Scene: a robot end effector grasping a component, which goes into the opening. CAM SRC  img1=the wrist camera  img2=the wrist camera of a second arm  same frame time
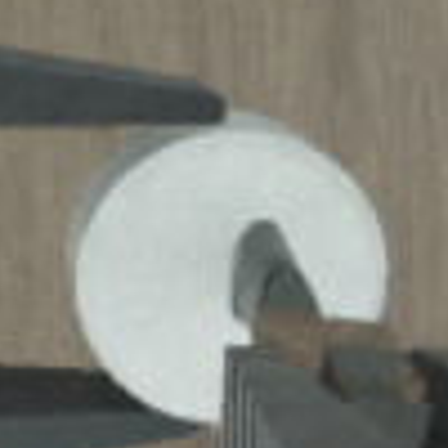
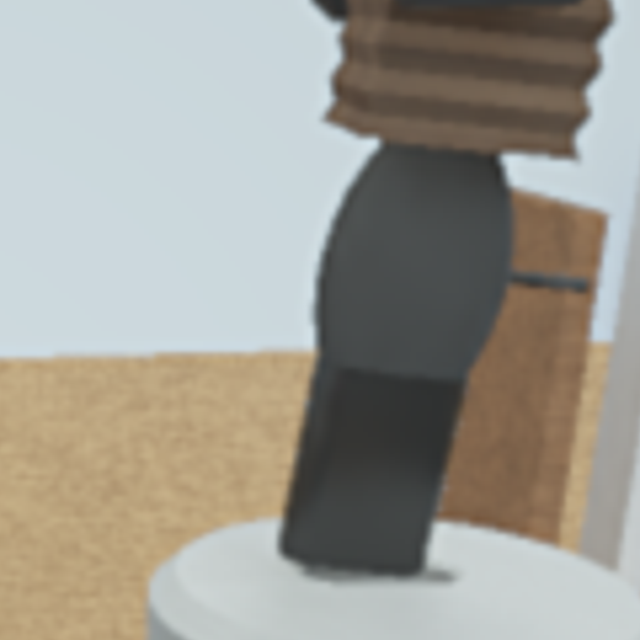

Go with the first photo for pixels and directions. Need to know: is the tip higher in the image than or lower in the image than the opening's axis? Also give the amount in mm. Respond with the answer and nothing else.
Higher, 2.6 mm

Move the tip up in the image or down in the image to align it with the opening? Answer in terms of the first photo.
Down

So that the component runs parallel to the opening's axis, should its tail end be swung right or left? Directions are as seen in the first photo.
Right

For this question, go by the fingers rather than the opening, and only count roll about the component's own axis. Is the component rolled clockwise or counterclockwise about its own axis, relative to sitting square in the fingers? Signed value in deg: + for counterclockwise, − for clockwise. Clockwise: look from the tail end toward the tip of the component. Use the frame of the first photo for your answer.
-4

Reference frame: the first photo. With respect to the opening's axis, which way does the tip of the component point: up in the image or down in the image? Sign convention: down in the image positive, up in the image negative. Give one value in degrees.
-6

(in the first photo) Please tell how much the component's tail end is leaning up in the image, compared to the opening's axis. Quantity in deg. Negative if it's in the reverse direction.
-6

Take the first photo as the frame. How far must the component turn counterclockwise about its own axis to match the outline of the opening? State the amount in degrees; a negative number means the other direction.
4

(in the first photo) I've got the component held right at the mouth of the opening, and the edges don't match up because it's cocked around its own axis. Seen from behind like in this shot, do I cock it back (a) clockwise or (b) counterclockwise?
b
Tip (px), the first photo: [256, 260]
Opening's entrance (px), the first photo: [255, 278]
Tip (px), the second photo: [348, 562]
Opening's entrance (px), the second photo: [379, 570]
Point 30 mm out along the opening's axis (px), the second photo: [419, 195]
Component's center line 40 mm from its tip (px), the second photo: [463, 50]
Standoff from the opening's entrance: 0.8 mm
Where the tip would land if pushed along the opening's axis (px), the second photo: [347, 570]
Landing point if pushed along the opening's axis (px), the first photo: [255, 259]

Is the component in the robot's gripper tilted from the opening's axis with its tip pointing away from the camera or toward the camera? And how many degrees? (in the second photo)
0 degrees

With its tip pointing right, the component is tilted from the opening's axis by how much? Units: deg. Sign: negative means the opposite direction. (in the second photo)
-6
